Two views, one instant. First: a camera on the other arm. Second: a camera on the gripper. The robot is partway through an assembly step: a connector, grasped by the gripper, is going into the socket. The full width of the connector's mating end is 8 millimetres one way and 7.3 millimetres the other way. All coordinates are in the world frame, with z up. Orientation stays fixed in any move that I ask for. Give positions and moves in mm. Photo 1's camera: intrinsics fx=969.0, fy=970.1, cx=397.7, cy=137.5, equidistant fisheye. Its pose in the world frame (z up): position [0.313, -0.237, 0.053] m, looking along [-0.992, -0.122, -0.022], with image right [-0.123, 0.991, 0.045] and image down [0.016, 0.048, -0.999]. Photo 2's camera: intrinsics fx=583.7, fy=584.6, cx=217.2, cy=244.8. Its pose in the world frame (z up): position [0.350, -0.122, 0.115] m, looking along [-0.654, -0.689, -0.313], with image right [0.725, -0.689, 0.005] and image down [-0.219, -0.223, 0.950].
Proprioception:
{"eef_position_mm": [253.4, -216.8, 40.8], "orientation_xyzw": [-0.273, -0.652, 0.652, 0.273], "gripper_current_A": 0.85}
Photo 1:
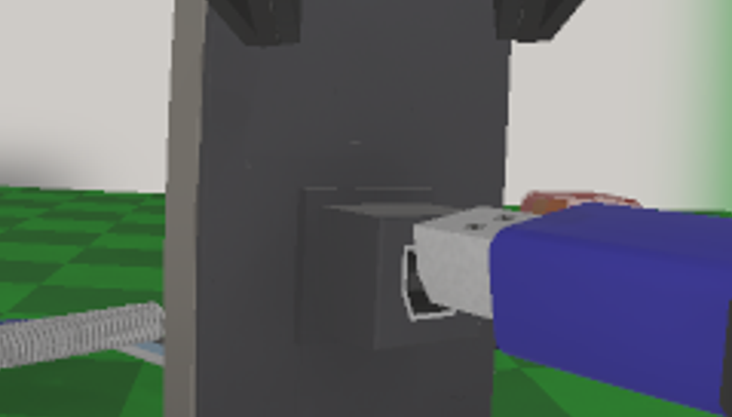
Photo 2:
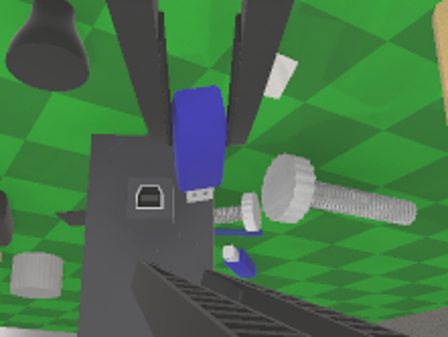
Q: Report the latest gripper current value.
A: 0.85 A
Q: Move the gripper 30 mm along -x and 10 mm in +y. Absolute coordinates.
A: [223.4, -206.8, 40.8]
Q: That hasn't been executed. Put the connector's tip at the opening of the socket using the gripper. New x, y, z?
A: [224.9, -220.3, 33.6]
